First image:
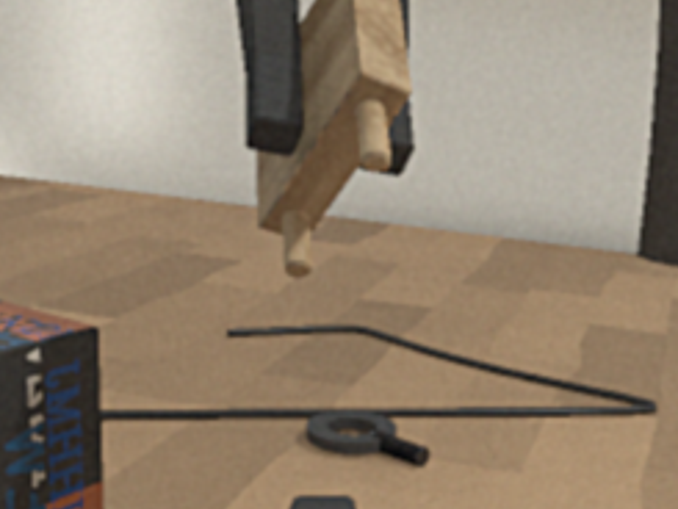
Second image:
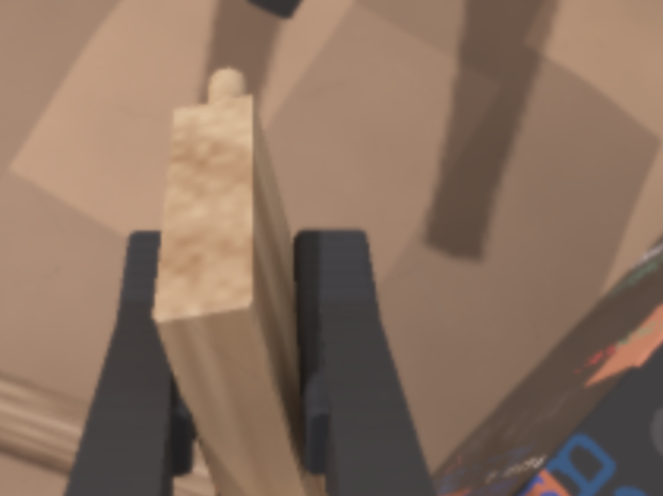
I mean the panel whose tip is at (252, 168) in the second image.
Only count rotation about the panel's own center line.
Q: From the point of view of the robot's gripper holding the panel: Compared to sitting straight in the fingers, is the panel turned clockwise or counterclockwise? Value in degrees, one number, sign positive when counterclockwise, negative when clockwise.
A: 13
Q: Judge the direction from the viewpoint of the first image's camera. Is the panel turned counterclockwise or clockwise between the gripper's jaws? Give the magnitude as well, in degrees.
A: clockwise, 13°
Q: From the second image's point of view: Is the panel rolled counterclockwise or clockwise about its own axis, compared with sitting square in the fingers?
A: counterclockwise
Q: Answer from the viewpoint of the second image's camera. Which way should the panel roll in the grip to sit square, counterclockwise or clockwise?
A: clockwise
